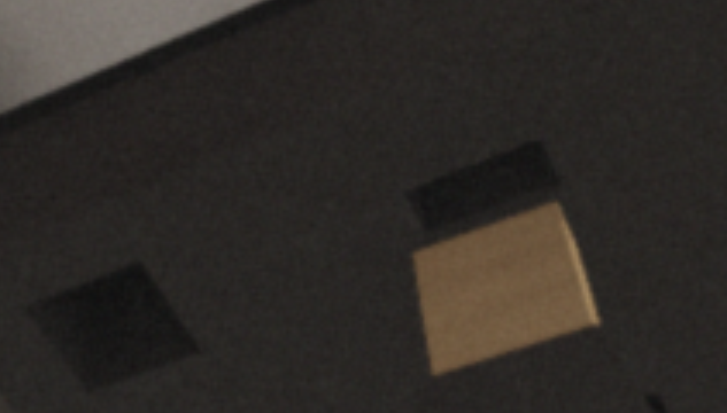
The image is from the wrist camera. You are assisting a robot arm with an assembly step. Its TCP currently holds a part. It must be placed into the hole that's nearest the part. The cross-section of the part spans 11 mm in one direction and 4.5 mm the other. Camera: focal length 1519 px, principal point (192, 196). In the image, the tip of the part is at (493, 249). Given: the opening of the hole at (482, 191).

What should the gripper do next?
It's lined up and straight, so slide it straight in.
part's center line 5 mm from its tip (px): (504, 293)
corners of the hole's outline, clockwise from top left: (402, 195), (541, 143), (561, 187), (425, 237)
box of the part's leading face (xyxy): [412, 201, 575, 294]
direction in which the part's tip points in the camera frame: [0.01, -0.60, 0.80]
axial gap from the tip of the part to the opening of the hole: 7 mm
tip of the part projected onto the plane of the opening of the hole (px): (481, 192)
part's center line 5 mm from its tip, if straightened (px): (503, 293)
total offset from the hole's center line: 0 mm
